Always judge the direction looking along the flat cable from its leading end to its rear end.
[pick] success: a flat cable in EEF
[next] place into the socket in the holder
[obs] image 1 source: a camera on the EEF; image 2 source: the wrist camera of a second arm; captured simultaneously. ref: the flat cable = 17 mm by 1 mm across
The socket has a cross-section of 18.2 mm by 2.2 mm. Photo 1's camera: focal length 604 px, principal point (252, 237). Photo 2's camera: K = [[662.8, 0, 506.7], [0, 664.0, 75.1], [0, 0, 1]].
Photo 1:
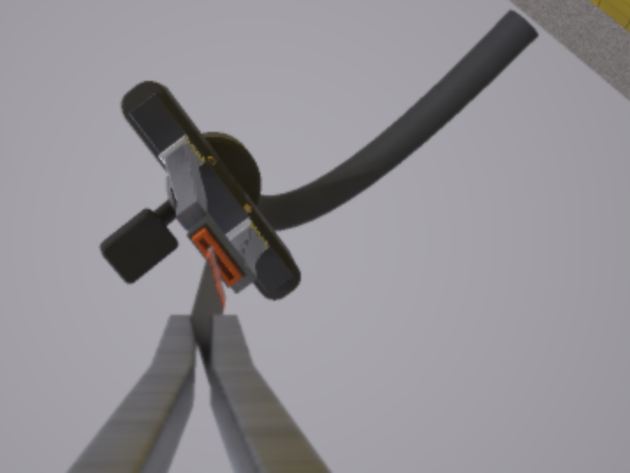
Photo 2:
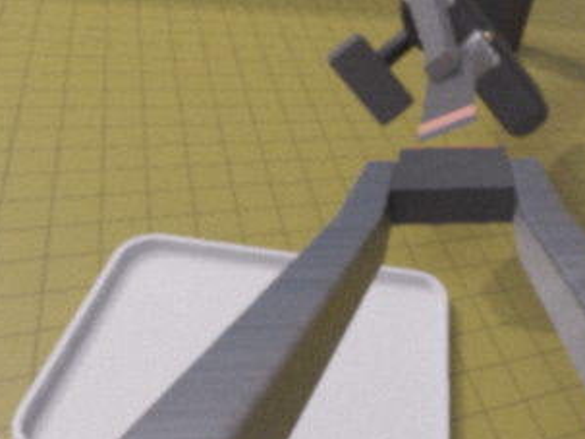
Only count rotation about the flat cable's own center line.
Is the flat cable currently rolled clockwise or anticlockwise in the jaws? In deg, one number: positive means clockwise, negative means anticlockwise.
15
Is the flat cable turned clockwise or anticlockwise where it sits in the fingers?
clockwise
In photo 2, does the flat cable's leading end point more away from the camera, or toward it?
toward
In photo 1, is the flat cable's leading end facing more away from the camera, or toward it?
away
